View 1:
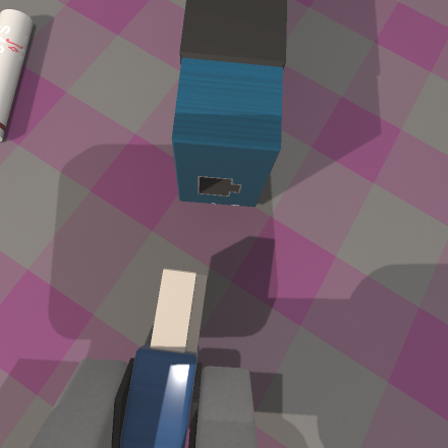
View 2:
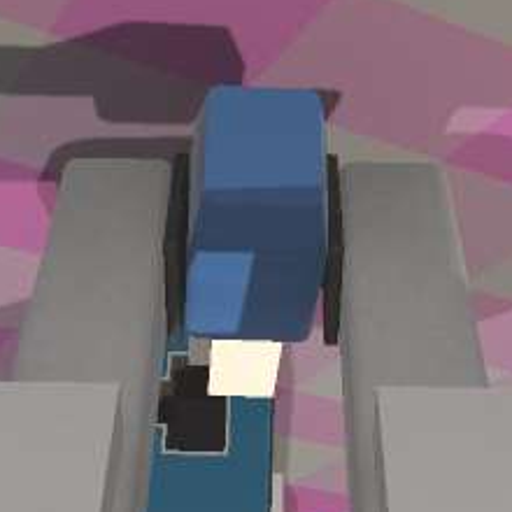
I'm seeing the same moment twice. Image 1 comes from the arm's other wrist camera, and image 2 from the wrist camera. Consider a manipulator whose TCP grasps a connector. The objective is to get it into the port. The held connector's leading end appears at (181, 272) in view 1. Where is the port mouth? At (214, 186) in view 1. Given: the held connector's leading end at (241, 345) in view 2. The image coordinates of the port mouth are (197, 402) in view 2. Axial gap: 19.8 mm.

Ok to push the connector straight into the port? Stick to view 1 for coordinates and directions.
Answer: Not yet. Tilt the connector's tail end 3° right and 4° closer to the camera, pivoting on its tip. Move the connector 5.5 mm right and 0.7 mm farther from the camera. Then guide it straight in.
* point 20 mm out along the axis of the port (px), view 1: (207, 275)
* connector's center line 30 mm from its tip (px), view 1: (156, 434)
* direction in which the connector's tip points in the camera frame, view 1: [0.12, -0.94, 0.33]
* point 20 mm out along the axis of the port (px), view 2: (189, 336)
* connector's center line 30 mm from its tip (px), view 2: (259, 188)
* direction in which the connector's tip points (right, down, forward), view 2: [-0.07, 0.54, 0.84]
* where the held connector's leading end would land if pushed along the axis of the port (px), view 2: (243, 410)
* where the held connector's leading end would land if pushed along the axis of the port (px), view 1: (190, 183)
